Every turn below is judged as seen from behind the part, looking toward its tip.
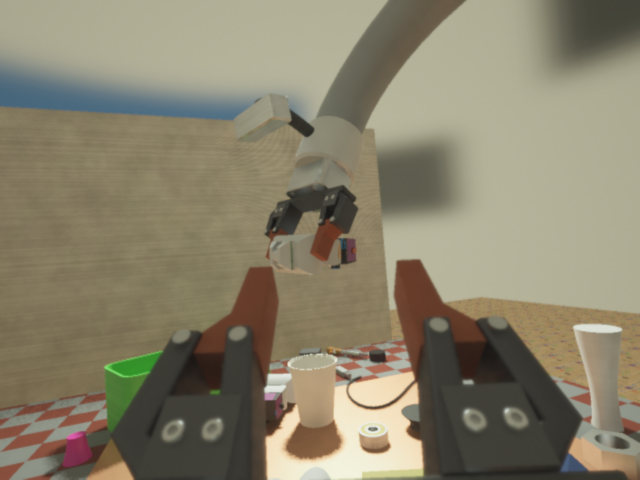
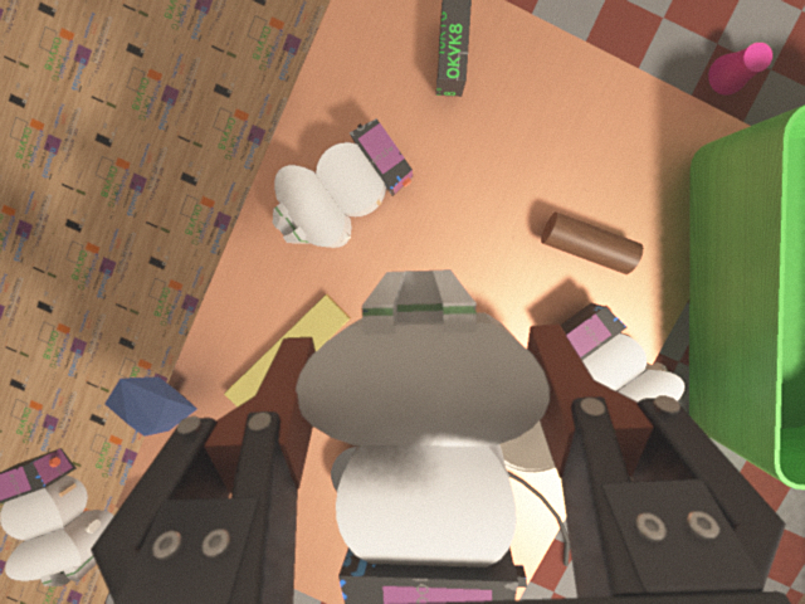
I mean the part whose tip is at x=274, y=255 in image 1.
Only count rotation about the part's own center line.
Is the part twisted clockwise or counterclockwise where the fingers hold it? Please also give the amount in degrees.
Counterclockwise, 4 degrees
